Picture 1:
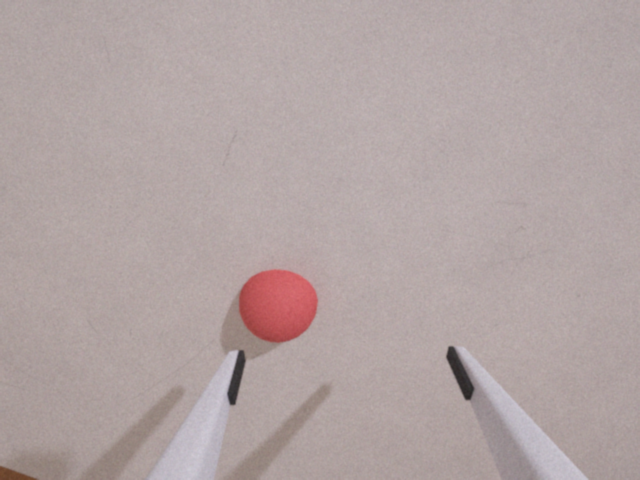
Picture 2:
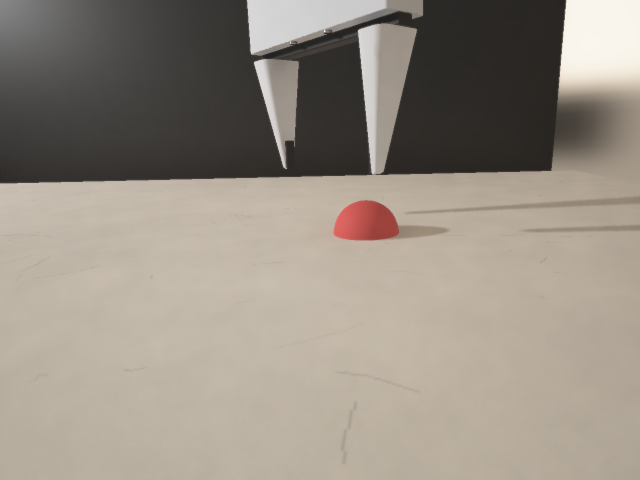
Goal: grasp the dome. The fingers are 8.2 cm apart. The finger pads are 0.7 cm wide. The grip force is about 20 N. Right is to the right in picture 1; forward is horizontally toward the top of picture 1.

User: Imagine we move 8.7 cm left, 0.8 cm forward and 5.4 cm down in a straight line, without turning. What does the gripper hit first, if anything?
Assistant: The dome
